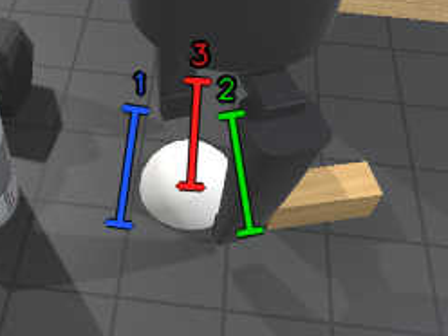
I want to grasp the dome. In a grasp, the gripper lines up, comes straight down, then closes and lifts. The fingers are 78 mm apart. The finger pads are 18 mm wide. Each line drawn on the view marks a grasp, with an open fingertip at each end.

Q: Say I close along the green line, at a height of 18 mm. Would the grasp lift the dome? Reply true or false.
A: false
